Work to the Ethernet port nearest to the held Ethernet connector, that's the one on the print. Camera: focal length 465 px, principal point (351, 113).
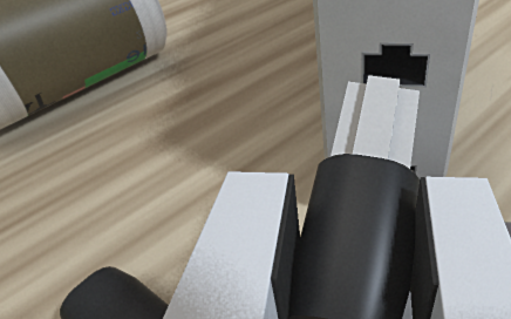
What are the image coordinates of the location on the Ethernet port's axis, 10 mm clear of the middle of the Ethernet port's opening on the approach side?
(395, 103)
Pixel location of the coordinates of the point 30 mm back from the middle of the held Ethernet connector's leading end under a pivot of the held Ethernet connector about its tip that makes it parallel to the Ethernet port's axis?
(380, 257)
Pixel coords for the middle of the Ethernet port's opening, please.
(394, 70)
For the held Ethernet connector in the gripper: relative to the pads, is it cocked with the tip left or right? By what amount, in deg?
right, 9°
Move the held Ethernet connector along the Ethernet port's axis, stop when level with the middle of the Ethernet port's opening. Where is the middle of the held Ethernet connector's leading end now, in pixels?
(383, 53)
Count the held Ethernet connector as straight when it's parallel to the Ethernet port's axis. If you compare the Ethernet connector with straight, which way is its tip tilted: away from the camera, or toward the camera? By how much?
Toward the camera, 13 degrees
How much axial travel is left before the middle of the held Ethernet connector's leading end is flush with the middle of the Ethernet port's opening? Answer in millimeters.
13 mm
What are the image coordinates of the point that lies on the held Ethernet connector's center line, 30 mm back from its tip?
(351, 278)
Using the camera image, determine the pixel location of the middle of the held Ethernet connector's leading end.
(383, 97)
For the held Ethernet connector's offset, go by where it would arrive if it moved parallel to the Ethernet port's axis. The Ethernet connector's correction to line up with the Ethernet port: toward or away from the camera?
Away
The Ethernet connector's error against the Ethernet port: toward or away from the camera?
Toward
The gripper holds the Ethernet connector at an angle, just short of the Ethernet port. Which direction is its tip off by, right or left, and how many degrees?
Right, 8 degrees
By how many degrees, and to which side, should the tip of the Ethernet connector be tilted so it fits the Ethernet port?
8° to the left
